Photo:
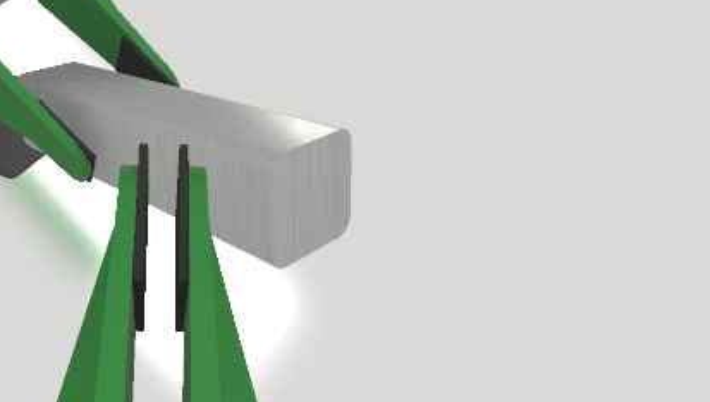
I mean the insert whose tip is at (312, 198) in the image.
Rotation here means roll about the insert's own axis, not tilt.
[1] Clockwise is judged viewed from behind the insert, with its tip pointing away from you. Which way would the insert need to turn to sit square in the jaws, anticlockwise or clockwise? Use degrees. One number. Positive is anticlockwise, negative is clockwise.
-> -22.4
